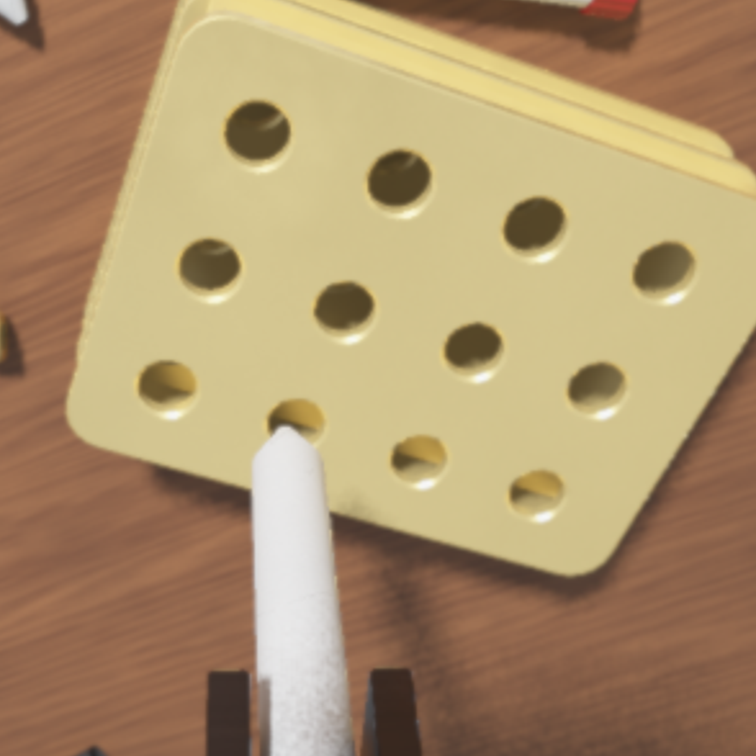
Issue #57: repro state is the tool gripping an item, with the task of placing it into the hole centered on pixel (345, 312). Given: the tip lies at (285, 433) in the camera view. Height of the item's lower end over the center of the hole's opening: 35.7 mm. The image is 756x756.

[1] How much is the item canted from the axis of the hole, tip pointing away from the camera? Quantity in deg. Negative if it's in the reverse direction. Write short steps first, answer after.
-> Tip at (285, 433)
50 mm back along its center line: (305, 716)
If it were straight, that would be at (305, 716)
The difference has a component of 0.3 px farther from the camera
At about 7.55 px/mm, that's 0.3 / 7.55 = 0.0 mm
Its back end leans asin(0.0 / 50) = 0° that way
=> 0
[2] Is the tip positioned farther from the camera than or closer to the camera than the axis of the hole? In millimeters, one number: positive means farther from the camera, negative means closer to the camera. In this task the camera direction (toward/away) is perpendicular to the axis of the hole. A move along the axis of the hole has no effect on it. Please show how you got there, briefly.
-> Tip at (285, 433), hole at (345, 312)
Gap along the axis ≈ 35.7 mm
Pushed straight in, it lands at (276, 305)
Its miss has a component of 15.0 px closer to the camera
Scale that way ≈ 5.95 px/mm
Offset = 15.0 / 5.95 = 2.5 mm
=> -2.5
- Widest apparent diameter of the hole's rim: 62 px
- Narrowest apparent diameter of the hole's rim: 55 px
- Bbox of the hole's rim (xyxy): [314, 284, 376, 339]
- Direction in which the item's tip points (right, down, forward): [-0.03, -0.57, 0.82]
